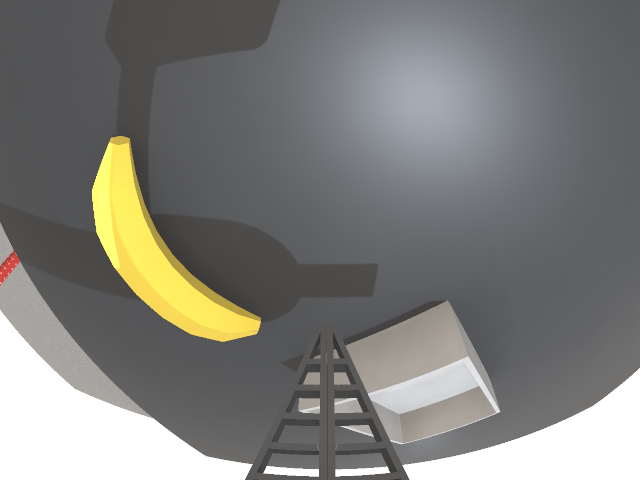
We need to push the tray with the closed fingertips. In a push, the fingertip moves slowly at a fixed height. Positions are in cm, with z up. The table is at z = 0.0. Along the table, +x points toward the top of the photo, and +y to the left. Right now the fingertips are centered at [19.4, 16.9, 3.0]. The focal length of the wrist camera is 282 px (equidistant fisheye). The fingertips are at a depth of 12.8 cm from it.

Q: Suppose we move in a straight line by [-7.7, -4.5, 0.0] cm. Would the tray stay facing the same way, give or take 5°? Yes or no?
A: Yes

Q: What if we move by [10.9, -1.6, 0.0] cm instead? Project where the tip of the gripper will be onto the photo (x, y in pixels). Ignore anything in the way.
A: [392, 67]

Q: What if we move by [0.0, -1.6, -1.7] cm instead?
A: [358, 302]

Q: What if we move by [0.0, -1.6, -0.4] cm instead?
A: [359, 323]

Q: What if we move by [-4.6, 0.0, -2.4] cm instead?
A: [325, 340]

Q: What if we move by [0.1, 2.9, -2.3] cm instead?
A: [271, 292]
